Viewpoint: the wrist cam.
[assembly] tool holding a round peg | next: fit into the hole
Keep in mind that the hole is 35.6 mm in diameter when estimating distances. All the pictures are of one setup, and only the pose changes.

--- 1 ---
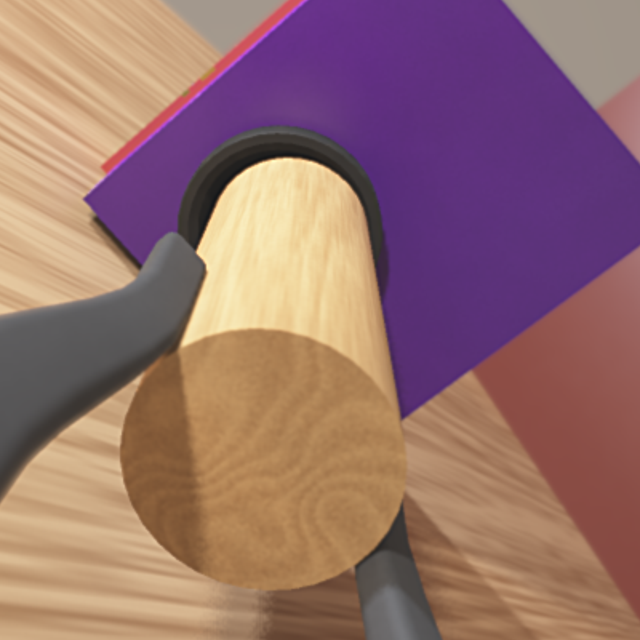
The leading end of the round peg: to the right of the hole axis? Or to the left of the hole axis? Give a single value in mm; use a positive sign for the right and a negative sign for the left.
2.2

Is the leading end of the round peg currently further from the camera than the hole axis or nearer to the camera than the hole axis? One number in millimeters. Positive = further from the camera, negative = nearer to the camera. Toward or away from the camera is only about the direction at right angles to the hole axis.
-3.1

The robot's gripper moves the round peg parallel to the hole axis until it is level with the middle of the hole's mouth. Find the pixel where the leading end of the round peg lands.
(290, 220)

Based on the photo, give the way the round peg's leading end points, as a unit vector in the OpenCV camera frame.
[0.11, -0.20, 0.97]

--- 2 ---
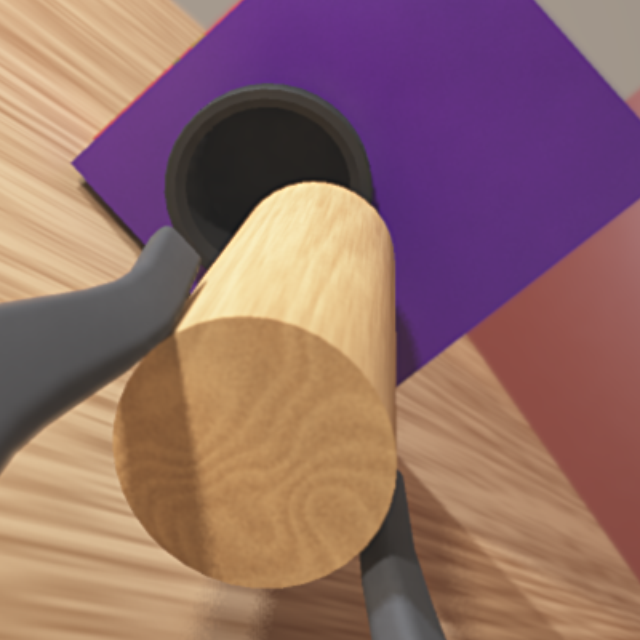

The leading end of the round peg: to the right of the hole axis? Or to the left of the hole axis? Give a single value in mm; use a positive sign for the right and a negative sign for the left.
10.8

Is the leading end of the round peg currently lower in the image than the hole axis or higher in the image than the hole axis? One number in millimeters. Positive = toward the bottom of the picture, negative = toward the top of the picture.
11.9

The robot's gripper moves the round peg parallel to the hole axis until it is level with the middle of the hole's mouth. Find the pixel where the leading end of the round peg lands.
(316, 247)

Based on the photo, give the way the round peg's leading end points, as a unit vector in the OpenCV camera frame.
[0.18, -0.14, 0.97]

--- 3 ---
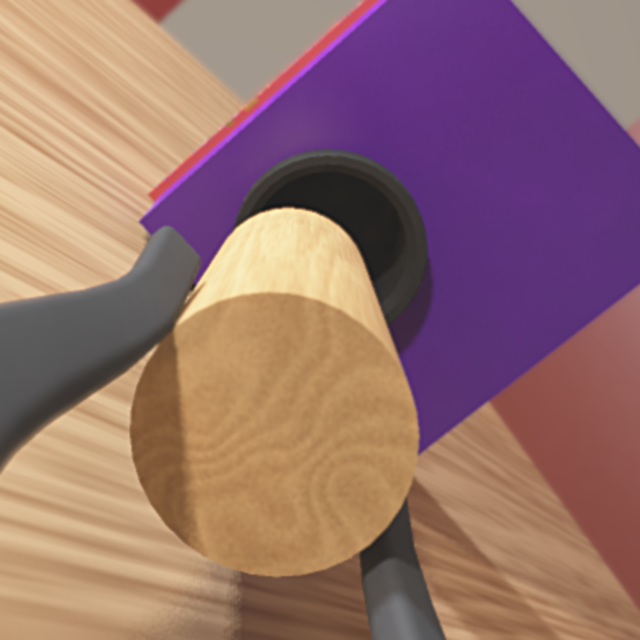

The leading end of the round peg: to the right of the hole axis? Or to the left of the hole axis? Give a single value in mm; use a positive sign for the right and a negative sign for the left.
-8.2

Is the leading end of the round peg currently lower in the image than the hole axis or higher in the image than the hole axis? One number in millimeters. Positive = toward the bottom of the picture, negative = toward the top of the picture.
2.1

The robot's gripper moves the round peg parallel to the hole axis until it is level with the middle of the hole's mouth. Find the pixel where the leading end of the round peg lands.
(292, 258)

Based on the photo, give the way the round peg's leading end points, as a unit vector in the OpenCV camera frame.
[0.10, -0.05, 0.99]

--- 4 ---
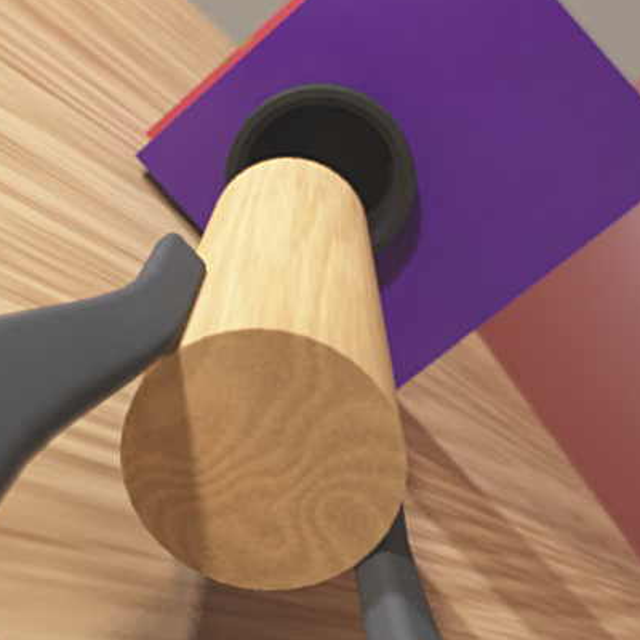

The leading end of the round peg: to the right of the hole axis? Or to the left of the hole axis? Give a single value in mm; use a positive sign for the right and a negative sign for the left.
-5.7

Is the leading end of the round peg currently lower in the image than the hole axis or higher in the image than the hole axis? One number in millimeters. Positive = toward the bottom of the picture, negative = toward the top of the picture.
5.0

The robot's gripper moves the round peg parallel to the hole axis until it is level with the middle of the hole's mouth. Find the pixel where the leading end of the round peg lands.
(294, 201)

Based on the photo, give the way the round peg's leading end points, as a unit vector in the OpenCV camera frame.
[0.11, -0.20, 0.97]

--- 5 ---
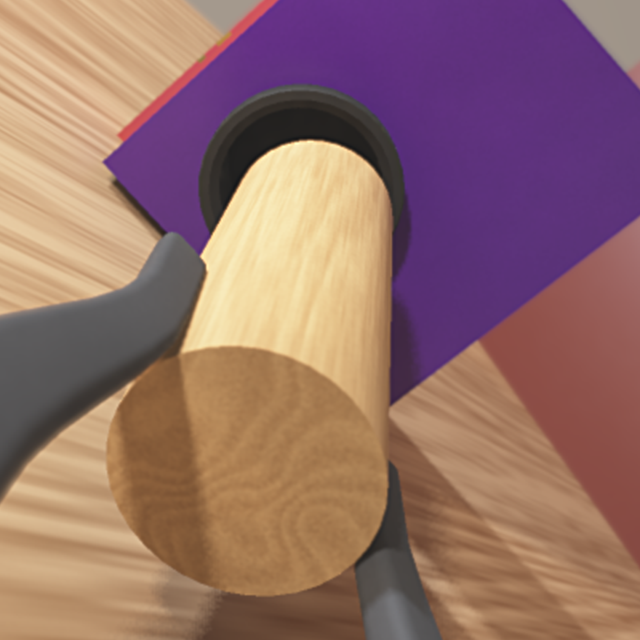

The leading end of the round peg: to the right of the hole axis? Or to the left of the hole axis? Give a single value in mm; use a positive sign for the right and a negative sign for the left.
2.8

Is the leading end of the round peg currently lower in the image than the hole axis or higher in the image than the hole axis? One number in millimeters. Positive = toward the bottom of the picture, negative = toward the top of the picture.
2.3

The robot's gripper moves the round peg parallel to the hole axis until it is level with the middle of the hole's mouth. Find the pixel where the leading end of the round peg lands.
(313, 201)

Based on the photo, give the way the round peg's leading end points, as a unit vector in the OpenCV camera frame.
[0.18, -0.26, 0.95]

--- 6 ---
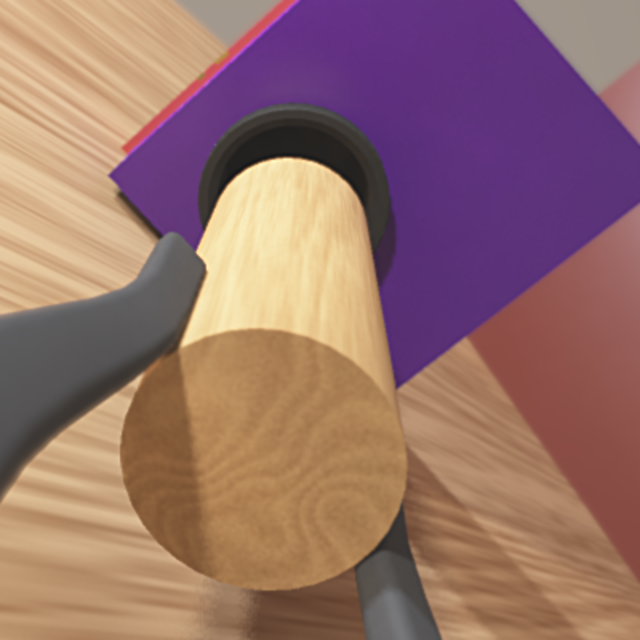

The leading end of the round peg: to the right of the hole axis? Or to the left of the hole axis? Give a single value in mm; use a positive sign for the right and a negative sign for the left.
0.0

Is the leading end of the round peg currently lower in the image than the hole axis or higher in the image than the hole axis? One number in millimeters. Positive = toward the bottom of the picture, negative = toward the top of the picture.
0.0

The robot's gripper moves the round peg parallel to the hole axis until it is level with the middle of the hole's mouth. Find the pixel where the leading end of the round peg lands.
(292, 202)

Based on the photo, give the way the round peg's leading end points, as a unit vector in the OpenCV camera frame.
[0.11, -0.20, 0.97]

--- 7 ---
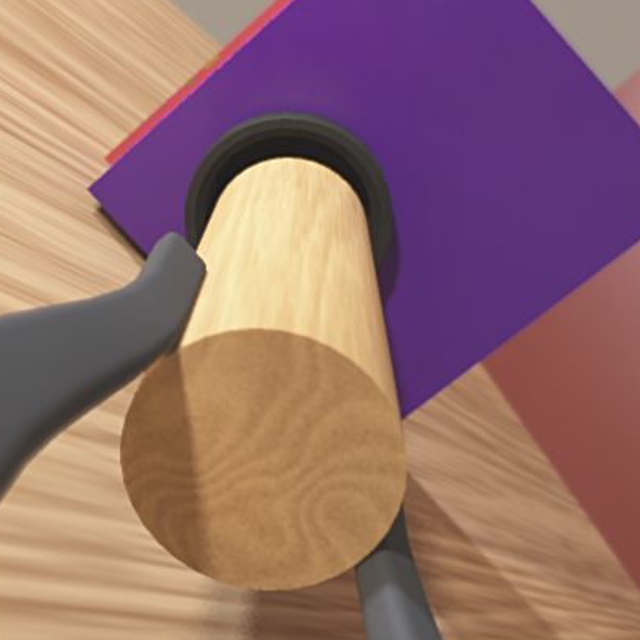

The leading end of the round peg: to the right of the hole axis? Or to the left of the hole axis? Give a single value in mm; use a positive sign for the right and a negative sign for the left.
0.8

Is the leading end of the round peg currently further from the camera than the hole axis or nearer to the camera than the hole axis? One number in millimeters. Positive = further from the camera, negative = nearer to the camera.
0.8

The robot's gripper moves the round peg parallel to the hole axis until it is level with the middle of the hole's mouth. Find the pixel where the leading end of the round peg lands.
(290, 224)

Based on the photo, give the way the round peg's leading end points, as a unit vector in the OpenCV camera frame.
[0.11, -0.20, 0.97]

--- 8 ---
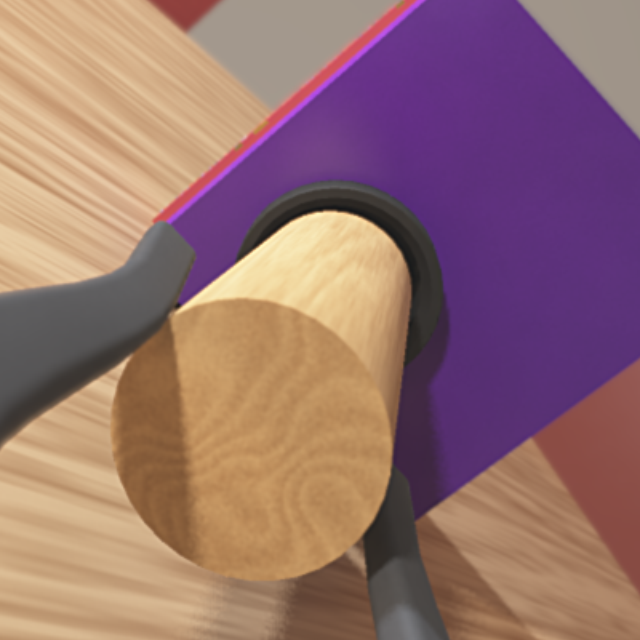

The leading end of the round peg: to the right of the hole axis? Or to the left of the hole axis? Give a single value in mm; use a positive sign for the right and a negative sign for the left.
-0.9

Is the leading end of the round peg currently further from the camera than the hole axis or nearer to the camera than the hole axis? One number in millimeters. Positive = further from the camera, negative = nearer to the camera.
-2.0

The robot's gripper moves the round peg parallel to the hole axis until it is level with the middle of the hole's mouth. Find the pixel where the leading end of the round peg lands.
(332, 279)

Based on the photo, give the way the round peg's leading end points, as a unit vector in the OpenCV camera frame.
[0.23, -0.05, 0.97]
